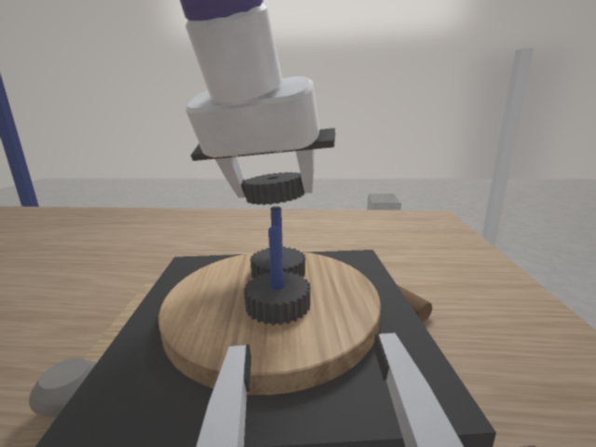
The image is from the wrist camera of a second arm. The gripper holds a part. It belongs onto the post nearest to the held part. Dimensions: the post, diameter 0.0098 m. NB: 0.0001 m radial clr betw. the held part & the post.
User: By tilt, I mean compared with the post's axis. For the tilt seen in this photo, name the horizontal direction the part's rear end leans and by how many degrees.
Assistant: Left, 6°
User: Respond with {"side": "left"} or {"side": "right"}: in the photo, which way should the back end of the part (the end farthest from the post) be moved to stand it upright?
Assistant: {"side": "right"}
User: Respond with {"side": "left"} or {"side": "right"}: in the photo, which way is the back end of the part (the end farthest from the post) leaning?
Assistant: {"side": "left"}
